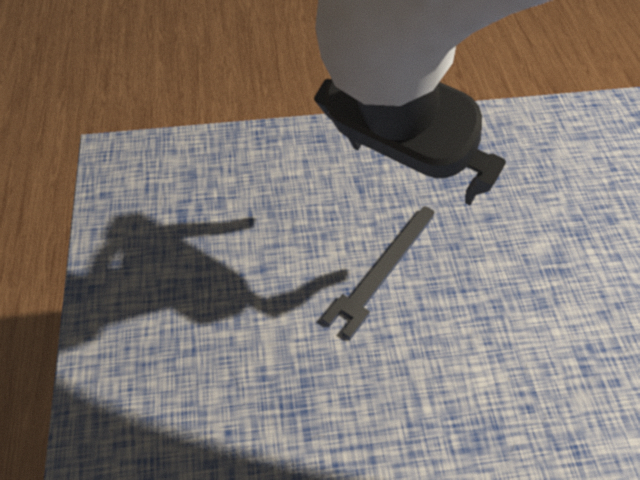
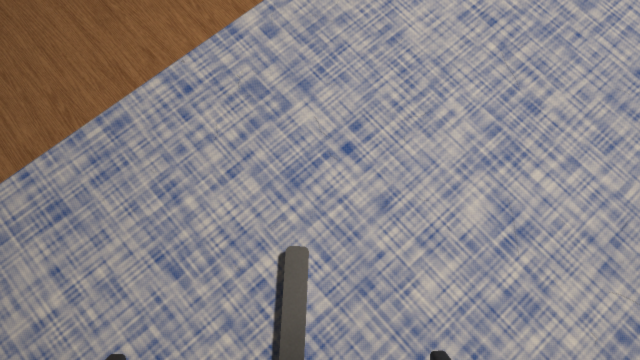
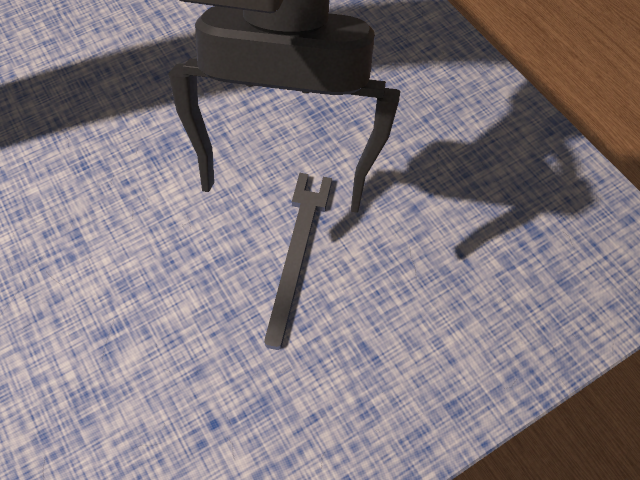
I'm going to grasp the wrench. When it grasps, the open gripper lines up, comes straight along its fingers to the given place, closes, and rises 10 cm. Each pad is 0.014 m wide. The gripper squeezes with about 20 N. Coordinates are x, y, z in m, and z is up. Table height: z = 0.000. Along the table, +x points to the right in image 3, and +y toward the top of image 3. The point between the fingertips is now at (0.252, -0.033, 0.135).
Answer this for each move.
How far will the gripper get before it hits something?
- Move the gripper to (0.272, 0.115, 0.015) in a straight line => All the way
